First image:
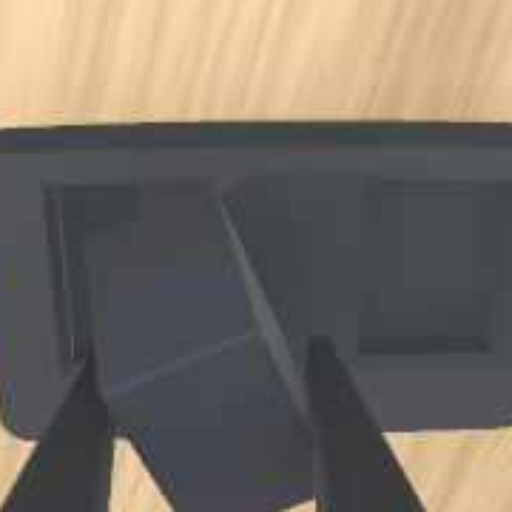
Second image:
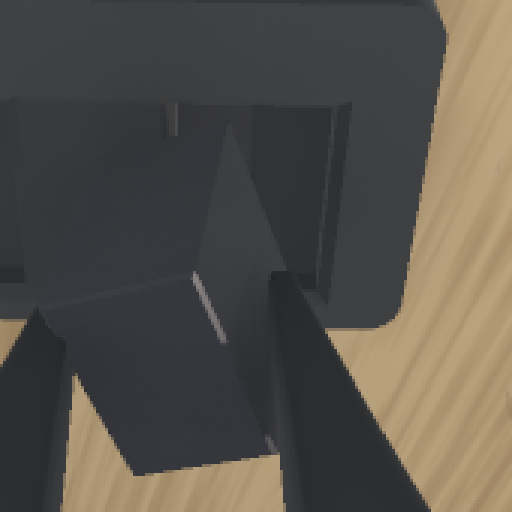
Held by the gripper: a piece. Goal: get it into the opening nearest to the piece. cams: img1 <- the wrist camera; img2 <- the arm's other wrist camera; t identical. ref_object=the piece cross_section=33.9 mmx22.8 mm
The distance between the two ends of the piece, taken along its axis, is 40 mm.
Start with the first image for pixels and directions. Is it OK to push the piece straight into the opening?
Not yet. Tilt the piece's back end 6.1 deg left, pivoting on its leading end. Turn it 21.6 deg clockwise, as seen from its back end. Shift the piece 8.6 mm left. Then slide it straight in.
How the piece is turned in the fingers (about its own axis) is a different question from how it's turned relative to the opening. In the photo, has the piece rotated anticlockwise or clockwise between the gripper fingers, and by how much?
It has rotated 21.6° anticlockwise between the fingers.
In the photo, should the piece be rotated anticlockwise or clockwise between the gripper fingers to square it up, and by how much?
It should be rotated 21.6° clockwise between the fingers.
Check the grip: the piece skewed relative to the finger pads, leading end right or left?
left
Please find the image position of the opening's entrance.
[137, 282]
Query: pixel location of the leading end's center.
[188, 289]
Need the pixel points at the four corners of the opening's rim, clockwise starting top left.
[54, 191], [212, 186], [212, 365], [71, 368]
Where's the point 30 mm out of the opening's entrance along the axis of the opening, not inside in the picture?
[134, 395]
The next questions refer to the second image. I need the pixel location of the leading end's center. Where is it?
[198, 223]
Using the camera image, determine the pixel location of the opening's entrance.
[250, 209]
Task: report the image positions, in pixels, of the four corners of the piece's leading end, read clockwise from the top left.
[101, 157], [226, 123], [290, 284], [174, 309]
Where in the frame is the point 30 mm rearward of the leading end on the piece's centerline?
[171, 339]
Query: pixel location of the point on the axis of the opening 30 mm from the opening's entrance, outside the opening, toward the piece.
[253, 323]
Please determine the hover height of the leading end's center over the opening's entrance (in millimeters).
3.4 mm
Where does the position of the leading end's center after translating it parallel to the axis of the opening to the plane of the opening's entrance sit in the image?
[199, 211]
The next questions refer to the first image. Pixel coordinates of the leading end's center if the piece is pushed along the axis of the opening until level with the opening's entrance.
[187, 278]
